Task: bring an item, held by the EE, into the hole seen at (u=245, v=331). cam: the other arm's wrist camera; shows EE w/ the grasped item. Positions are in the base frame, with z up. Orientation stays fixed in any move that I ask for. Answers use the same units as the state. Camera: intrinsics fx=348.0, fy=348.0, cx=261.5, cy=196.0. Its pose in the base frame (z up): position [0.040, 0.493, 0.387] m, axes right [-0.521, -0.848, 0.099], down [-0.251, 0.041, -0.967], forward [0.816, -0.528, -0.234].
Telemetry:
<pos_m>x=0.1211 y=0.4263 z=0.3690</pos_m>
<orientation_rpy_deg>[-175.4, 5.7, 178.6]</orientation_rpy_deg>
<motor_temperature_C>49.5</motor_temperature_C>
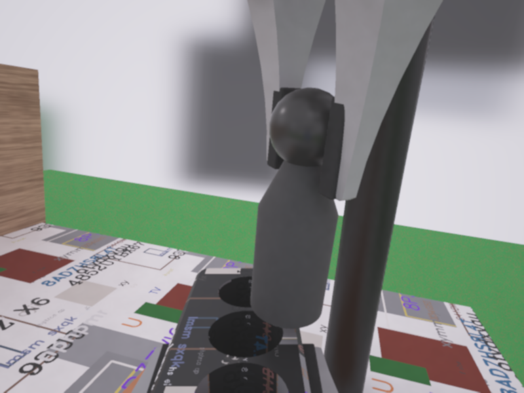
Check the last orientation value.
[-175.4, 5.7, 178.6]
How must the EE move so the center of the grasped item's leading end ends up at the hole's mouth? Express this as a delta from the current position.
x=0.0026 y=0.0137 z=-0.0088
